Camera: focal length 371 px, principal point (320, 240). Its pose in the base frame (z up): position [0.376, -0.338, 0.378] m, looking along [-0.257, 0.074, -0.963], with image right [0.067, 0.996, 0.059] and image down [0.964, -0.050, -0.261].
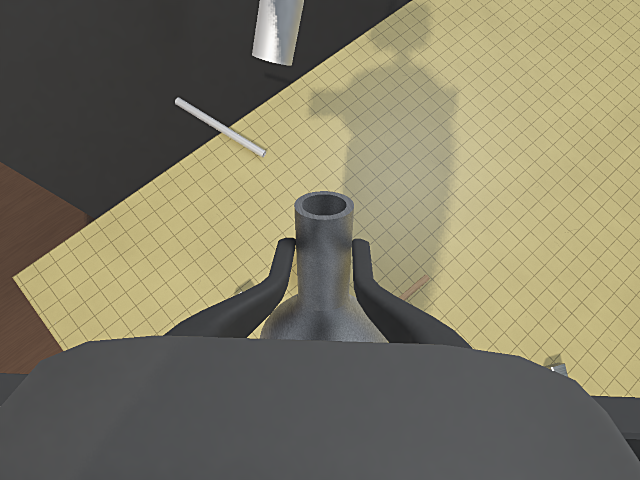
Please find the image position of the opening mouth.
(324, 204)
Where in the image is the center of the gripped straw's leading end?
(272, 60)
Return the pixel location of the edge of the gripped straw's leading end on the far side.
(272, 58)
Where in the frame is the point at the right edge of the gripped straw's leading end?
(291, 65)
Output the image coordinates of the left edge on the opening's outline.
(301, 205)
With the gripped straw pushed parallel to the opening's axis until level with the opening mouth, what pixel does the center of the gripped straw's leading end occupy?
(281, 205)
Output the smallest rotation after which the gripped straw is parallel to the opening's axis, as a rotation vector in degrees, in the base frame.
[11, 3, 9]
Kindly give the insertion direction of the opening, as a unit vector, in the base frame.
[0.66, 0.00, -0.75]
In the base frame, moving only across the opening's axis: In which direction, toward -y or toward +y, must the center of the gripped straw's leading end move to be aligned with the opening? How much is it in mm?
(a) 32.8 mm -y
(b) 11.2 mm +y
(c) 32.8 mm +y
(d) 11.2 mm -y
b
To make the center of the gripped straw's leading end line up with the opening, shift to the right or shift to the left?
right
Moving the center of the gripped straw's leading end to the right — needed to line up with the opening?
yes
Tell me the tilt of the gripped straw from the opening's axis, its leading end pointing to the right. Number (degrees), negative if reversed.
-14
